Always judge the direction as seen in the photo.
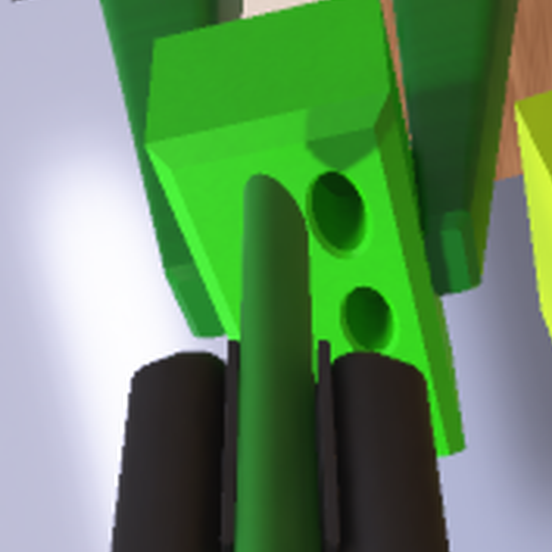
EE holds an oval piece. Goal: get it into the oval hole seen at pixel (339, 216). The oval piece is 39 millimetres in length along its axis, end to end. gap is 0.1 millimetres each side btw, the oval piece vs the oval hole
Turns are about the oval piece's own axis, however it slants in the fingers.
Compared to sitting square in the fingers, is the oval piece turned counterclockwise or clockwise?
counterclockwise
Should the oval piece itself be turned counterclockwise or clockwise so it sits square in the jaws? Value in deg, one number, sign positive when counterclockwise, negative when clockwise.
-22
